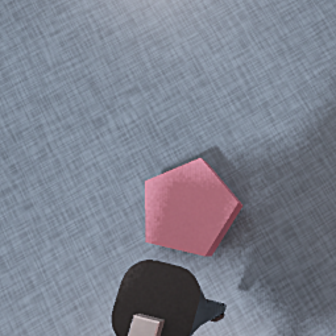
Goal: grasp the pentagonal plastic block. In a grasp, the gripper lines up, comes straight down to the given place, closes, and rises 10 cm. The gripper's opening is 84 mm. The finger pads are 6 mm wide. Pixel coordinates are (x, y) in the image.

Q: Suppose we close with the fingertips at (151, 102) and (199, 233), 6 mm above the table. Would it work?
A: No
